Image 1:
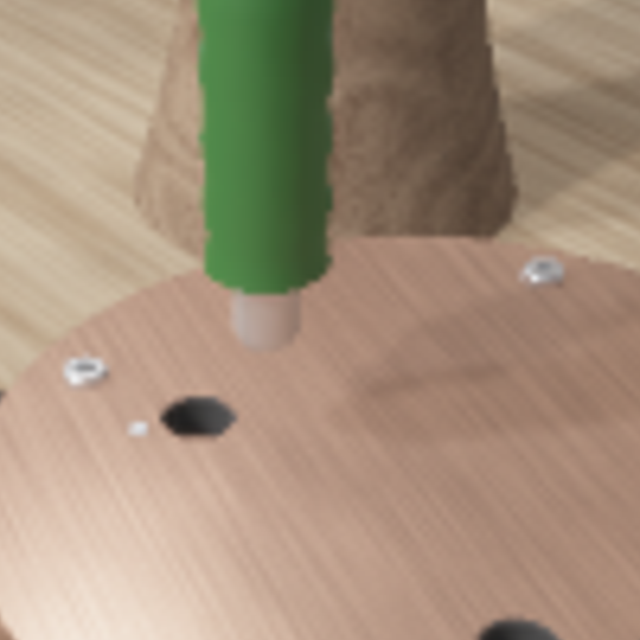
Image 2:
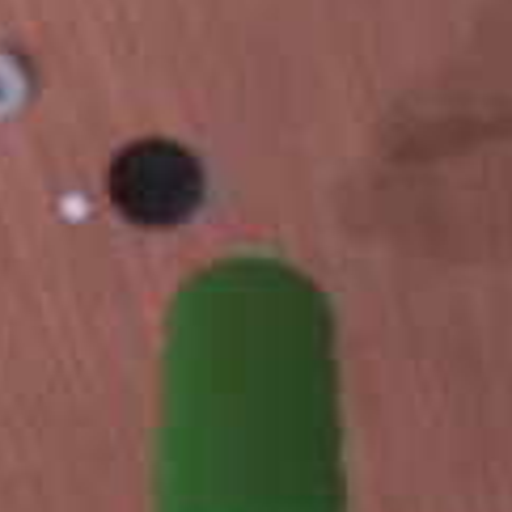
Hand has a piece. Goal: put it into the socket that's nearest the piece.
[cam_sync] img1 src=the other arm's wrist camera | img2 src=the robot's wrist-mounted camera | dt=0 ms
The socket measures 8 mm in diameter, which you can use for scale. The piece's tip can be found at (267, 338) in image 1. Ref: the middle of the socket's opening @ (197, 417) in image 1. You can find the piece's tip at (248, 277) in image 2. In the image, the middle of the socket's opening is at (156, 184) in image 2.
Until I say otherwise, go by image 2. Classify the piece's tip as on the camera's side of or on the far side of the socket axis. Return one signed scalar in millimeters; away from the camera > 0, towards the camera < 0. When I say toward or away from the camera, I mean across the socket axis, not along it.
2.0

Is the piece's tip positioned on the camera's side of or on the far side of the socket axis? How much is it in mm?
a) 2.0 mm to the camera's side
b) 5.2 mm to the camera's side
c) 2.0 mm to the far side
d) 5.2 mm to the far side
c

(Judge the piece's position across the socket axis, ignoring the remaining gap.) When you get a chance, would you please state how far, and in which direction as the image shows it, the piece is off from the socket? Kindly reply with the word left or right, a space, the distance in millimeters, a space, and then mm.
right 7.7 mm

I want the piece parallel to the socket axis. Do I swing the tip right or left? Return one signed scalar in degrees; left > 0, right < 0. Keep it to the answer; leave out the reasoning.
1

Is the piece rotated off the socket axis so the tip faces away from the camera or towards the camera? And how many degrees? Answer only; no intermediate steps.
away, 2 deg
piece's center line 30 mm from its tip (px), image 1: (266, 69)
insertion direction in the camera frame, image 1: [0.02, 0.70, 0.71]
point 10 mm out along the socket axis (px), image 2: (153, 244)
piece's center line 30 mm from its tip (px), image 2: (247, 496)
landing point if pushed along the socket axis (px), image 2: (246, 207)
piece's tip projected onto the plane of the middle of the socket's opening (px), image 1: (265, 424)

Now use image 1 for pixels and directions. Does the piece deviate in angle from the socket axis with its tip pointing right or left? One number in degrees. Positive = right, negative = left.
1

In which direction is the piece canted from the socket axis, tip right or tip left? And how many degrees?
right, 1 deg
